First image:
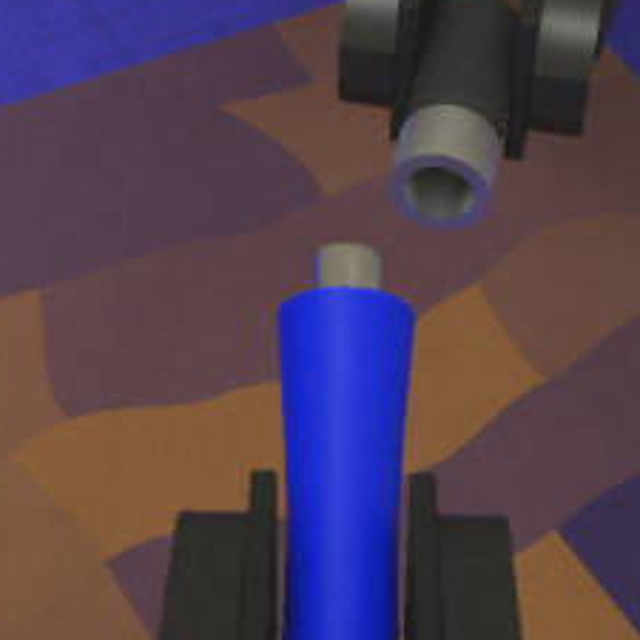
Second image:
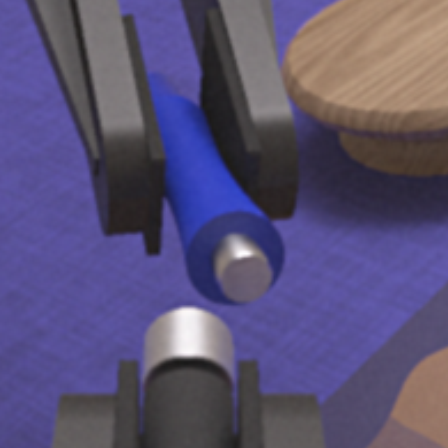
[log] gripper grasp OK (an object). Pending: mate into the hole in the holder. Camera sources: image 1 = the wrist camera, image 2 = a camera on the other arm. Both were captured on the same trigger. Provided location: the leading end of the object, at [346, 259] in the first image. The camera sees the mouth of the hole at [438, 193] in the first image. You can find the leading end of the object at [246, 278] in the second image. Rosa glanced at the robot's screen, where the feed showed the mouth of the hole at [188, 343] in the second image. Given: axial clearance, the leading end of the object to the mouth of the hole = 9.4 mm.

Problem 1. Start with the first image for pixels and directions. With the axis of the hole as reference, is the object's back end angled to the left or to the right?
right
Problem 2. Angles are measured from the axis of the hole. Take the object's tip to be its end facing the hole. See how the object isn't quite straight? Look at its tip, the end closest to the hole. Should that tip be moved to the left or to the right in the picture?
Right
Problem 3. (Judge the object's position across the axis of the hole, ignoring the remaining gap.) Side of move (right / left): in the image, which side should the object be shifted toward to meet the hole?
Right
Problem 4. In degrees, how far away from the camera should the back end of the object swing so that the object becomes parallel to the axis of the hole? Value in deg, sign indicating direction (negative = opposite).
-14
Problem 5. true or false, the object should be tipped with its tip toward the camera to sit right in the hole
false
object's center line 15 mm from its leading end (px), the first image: [343, 437]
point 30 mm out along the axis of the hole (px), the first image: [373, 481]
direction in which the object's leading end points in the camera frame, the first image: [0.01, -0.82, 0.57]
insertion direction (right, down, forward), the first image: [0.19, -0.62, 0.76]
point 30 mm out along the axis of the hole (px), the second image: [188, 162]
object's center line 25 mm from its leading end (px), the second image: [200, 193]
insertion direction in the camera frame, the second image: [0.00, 0.49, -0.87]
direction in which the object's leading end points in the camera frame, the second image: [0.18, 0.24, -0.96]
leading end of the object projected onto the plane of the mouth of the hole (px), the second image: [249, 341]
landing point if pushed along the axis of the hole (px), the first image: [368, 180]
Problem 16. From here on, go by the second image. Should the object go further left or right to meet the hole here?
left
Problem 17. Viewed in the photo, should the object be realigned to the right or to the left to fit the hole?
Left
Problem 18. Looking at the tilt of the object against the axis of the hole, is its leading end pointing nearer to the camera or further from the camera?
nearer
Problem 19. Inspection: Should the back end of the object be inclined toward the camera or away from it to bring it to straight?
The back end should be inclined 15° toward the camera.
